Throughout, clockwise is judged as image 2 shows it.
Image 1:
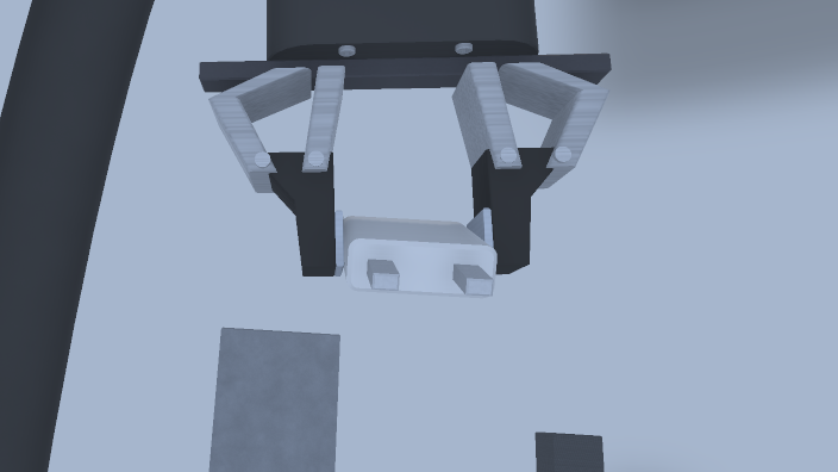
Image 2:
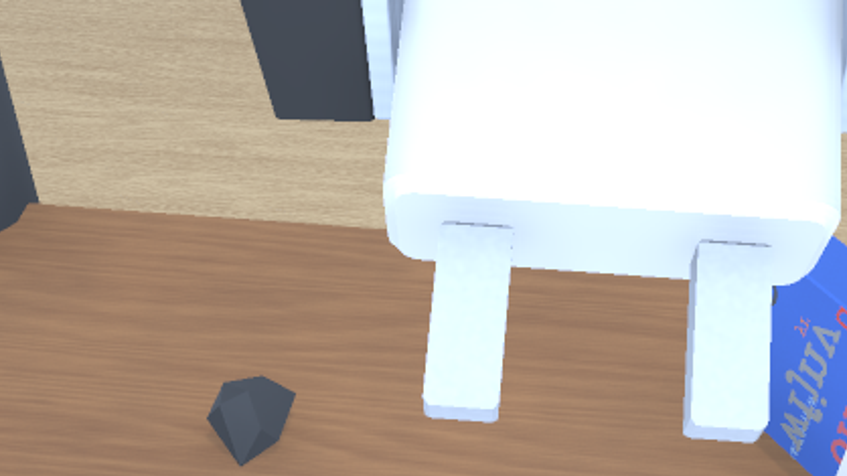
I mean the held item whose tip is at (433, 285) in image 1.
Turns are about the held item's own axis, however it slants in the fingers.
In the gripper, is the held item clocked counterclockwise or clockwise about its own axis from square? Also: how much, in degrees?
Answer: clockwise, 4 deg
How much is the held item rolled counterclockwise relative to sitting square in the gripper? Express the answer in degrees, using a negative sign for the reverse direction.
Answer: -4
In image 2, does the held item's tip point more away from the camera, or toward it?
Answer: toward
